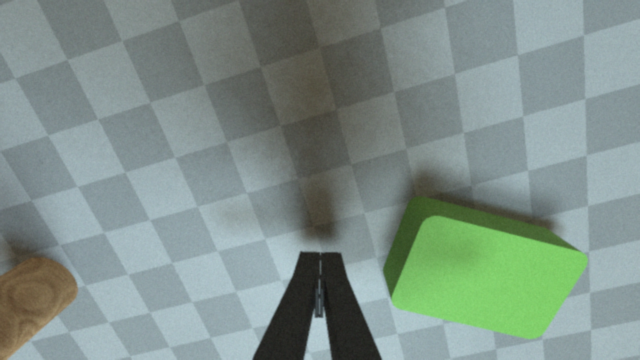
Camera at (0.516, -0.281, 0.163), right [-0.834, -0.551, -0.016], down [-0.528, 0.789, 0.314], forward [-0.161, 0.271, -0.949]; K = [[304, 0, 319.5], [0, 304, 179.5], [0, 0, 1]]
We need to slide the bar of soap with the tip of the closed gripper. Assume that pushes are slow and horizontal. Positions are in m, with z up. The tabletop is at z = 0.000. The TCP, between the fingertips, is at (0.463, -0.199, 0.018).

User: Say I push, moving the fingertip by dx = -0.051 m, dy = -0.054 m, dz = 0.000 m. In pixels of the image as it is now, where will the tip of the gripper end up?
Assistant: (456, 239)

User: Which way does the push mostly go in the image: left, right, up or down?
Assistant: right

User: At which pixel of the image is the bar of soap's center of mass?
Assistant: (475, 267)

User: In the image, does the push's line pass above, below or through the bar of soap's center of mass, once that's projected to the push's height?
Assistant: Above it

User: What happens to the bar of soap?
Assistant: It slides, and turns clockwise by about 15° (seen from above).

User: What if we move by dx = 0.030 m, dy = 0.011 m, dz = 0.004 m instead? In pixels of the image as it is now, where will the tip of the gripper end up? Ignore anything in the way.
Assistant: (262, 257)

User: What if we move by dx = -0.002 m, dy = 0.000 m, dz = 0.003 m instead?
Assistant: (323, 270)

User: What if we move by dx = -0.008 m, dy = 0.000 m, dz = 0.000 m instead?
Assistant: (332, 272)

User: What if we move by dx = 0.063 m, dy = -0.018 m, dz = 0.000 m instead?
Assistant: (236, 180)
